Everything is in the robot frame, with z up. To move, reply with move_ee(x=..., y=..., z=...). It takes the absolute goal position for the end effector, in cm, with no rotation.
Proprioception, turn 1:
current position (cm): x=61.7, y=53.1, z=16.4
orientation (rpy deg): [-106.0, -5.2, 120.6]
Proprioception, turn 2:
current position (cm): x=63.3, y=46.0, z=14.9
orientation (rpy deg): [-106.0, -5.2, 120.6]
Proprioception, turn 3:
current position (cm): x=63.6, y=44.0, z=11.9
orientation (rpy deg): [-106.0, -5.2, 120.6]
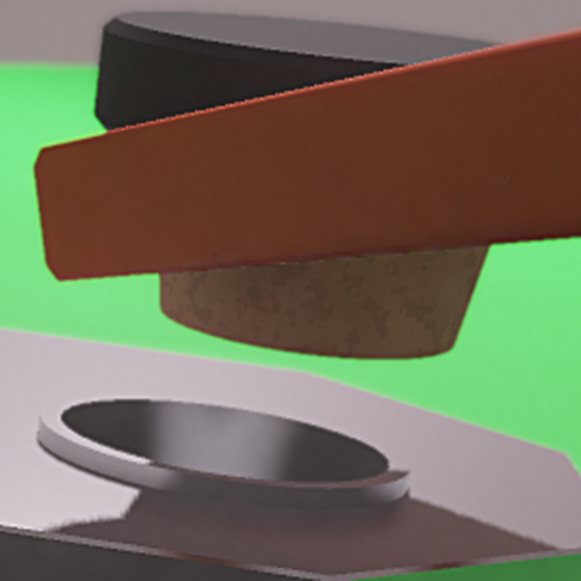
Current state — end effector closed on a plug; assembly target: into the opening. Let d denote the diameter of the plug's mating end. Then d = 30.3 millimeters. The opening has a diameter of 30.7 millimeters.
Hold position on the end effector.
move_ee(x=63.6, y=44.0, z=11.9)

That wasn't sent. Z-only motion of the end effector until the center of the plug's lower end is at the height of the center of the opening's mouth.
move_ee(x=63.6, y=44.0, z=10.7)
